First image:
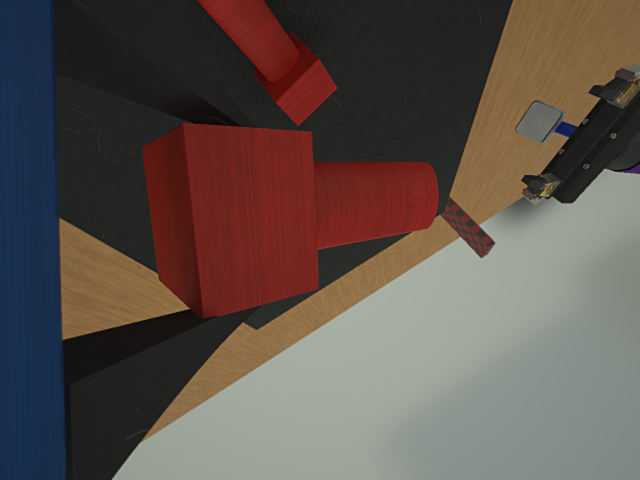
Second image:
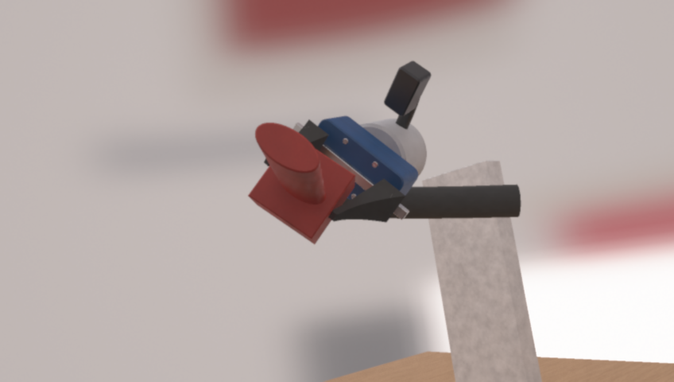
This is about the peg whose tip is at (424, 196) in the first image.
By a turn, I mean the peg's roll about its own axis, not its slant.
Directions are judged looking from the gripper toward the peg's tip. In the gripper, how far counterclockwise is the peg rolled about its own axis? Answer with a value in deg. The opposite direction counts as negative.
-7

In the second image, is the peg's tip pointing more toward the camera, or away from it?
Toward

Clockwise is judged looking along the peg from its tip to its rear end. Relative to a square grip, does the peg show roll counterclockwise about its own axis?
Yes
